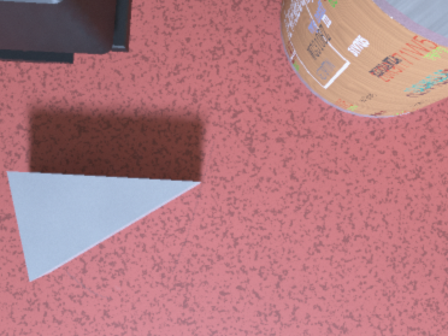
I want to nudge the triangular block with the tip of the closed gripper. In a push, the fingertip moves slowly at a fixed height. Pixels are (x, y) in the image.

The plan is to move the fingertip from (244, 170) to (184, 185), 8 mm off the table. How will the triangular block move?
It slides along with almost no turn.
